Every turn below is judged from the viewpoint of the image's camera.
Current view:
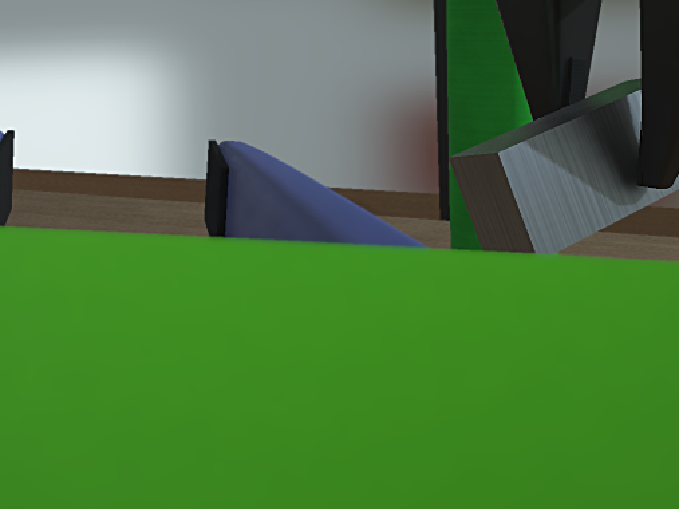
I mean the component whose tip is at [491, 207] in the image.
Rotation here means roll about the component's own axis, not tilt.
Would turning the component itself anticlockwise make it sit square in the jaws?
no
